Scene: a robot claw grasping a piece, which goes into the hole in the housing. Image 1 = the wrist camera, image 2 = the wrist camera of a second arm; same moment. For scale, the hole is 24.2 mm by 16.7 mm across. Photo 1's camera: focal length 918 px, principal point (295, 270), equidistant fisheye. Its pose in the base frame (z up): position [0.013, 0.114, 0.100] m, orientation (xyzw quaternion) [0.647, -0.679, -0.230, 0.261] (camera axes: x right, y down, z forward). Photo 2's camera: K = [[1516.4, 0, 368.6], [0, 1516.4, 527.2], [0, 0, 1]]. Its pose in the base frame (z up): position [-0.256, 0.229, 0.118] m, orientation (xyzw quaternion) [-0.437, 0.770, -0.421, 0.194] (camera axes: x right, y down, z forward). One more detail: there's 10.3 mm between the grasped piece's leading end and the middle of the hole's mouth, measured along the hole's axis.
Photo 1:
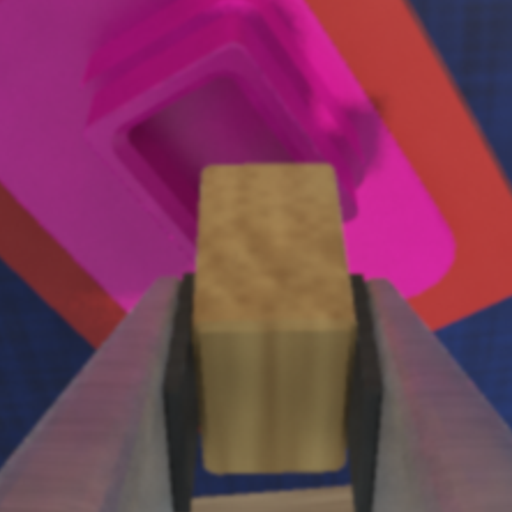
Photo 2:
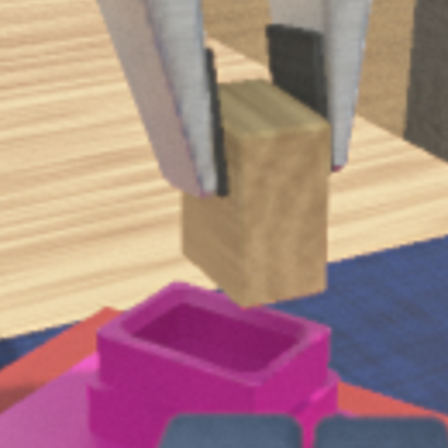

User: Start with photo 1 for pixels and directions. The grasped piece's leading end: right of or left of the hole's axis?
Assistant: Right
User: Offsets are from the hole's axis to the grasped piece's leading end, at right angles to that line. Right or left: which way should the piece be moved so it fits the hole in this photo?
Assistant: left
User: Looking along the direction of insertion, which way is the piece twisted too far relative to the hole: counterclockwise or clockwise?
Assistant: clockwise
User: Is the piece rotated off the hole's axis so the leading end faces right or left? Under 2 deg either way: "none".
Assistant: none
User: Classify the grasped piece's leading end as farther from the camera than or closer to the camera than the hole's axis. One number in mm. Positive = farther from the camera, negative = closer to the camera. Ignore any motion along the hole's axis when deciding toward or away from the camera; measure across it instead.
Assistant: 2.7
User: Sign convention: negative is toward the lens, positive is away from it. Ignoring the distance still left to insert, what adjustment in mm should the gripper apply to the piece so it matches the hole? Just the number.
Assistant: -2.7
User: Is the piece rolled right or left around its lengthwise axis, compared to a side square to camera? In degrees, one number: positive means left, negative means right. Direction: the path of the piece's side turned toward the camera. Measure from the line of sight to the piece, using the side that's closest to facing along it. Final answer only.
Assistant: -1.4
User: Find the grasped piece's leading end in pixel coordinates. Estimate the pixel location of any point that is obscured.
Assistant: (268, 238)
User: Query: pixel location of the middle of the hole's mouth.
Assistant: (225, 175)
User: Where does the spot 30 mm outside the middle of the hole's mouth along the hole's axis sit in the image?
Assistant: (224, 334)
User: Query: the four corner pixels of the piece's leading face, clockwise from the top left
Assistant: (208, 167), (328, 165), (322, 302), (215, 304)
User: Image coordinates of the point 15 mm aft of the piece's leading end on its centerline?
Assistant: (271, 319)
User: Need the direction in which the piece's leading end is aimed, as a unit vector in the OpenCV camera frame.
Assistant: [-0.04, -0.64, 0.77]
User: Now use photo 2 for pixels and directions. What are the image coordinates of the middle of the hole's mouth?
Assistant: (214, 328)
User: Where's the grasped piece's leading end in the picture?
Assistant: (252, 274)
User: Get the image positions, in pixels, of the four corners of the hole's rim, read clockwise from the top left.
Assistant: (125, 328), (182, 291), (302, 329), (250, 369)
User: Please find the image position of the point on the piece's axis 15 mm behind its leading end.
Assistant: (252, 187)
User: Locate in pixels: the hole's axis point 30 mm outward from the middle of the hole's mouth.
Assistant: (216, 157)
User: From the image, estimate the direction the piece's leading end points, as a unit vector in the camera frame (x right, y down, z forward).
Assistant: [-0.05, 0.82, 0.56]
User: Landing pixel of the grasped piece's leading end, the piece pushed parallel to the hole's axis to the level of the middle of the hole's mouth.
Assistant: (250, 329)
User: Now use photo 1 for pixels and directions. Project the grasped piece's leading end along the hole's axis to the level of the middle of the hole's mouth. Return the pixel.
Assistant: (265, 191)
